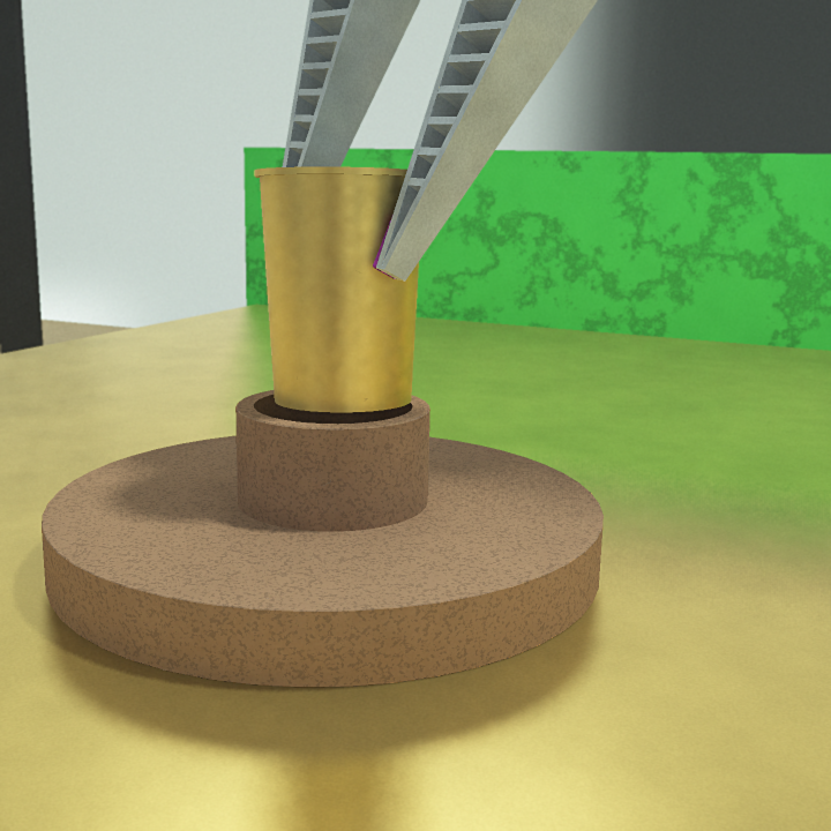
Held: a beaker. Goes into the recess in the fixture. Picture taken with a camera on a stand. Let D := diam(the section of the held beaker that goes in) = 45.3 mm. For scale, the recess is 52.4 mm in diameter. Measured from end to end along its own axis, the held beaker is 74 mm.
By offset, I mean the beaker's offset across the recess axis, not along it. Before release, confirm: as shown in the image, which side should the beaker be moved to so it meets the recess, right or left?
Left

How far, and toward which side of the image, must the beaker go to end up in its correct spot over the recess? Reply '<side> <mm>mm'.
left 3.2mm

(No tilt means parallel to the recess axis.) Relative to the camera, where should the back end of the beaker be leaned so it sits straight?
Toward the camera

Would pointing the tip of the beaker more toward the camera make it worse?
Yes

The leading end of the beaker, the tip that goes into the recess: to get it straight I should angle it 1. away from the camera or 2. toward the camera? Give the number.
1
